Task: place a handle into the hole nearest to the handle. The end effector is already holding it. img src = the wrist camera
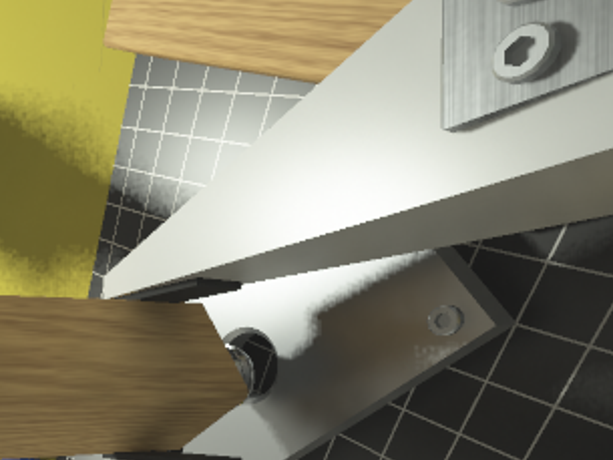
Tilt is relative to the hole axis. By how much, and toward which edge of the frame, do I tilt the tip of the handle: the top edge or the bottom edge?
4° toward the top edge
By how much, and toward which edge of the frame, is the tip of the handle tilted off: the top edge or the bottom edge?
4° toward the bottom edge
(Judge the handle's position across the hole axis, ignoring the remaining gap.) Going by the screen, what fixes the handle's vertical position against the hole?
Bring it higher
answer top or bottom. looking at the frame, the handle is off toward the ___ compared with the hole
bottom
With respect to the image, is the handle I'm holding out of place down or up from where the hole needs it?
down
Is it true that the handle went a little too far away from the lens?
No
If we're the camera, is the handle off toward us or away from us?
toward us
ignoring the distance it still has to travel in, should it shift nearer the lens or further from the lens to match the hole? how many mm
further from the lens, 1 mm
